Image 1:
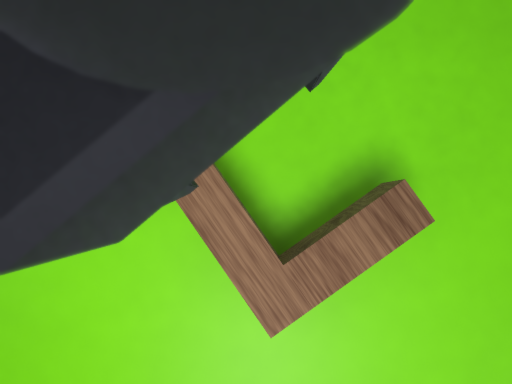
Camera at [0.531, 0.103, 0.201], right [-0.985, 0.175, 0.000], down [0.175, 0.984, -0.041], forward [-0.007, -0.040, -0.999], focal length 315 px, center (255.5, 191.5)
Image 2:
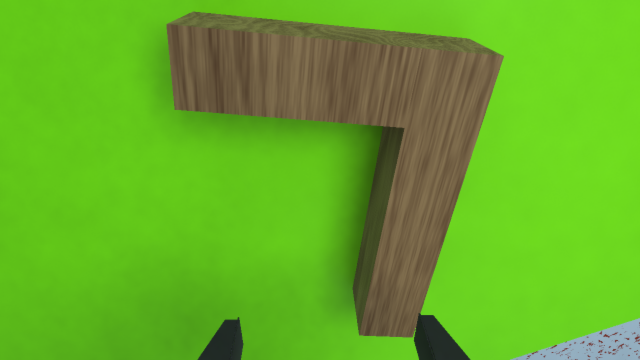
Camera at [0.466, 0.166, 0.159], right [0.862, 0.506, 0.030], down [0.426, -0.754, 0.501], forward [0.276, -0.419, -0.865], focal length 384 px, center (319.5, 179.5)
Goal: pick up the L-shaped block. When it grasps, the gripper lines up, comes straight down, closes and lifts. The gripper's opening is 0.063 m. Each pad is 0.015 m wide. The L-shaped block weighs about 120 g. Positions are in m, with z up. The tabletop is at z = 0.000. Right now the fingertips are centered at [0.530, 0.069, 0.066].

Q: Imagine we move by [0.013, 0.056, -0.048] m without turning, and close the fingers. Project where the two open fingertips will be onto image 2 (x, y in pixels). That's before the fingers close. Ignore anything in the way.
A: [345, 164] and [495, 162]

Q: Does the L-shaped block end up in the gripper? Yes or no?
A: Yes

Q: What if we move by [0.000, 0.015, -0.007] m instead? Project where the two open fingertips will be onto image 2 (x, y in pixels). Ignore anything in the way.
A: [261, 291] and [436, 287]

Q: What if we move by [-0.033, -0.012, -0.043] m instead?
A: [175, 242] and [316, 239]

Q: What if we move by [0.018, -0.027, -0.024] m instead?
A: [260, 333] and [398, 330]

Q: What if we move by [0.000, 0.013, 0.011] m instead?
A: [253, 335] and [448, 330]

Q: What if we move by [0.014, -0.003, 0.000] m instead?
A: [272, 347] and [440, 343]
